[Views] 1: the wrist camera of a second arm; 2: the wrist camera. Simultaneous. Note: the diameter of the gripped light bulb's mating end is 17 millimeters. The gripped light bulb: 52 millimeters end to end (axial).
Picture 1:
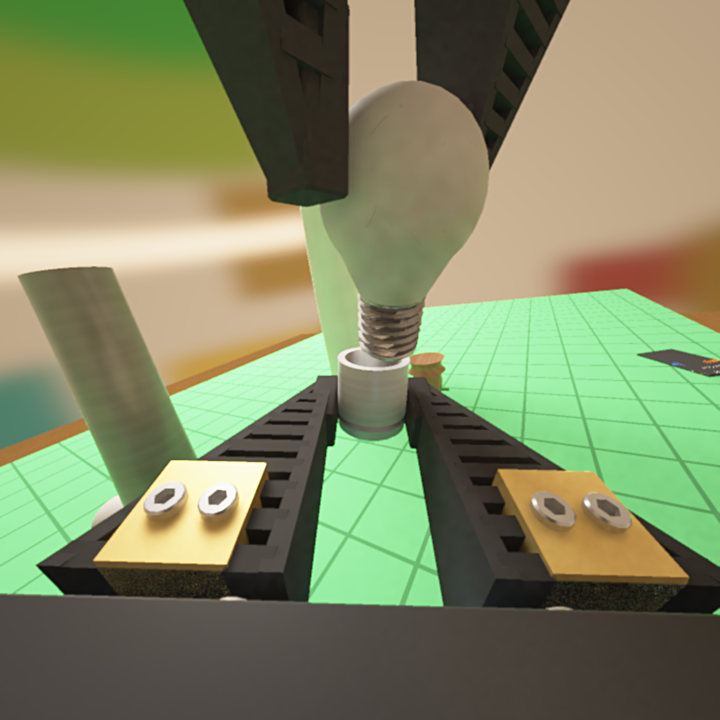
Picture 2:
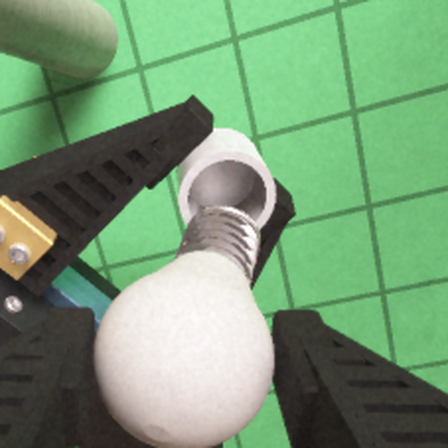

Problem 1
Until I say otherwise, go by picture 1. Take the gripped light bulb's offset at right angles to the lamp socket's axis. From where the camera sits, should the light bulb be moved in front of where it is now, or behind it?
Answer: behind
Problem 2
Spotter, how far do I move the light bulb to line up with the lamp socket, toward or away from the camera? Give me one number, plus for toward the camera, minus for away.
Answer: -4.8 mm
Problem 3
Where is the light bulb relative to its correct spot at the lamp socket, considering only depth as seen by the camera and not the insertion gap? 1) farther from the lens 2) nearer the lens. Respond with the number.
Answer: 2
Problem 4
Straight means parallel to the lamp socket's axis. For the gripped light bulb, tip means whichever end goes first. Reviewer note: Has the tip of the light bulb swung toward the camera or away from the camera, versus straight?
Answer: The tip has swung 22° away from the camera.
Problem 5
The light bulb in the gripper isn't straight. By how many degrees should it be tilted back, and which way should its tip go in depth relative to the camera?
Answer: 22°, tip toward the camera
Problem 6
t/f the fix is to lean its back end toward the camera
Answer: false
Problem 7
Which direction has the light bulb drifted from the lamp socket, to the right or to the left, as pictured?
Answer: It has drifted to the right.
